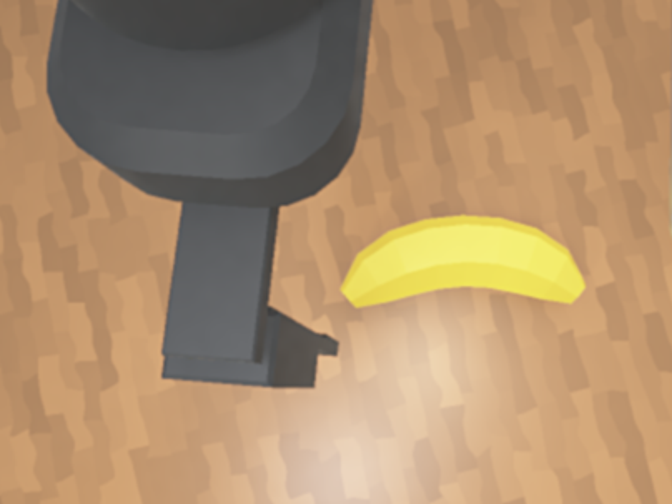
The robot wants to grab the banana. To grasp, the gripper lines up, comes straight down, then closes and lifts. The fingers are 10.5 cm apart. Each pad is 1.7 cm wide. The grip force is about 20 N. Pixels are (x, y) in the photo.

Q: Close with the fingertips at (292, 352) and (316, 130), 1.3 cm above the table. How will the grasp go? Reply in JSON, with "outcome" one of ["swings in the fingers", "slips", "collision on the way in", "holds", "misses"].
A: {"outcome": "misses"}
